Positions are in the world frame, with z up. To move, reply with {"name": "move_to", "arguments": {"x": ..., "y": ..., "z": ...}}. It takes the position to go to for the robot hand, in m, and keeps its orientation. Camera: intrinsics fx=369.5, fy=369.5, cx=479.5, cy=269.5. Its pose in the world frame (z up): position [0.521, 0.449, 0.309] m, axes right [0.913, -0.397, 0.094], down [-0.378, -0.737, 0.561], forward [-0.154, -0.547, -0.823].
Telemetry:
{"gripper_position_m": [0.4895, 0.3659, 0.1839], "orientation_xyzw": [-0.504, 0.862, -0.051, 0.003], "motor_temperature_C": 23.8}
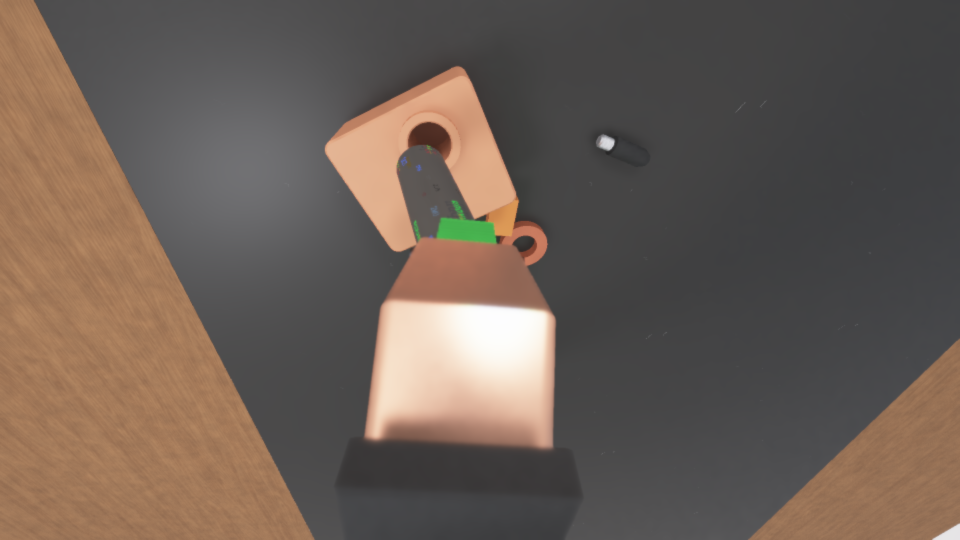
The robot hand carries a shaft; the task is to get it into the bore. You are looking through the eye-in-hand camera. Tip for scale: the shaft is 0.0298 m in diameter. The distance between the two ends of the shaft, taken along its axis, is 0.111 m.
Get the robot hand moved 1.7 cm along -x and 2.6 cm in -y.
{"name": "move_to", "arguments": {"x": 0.4725, "y": 0.3399, "z": 0.1839}}
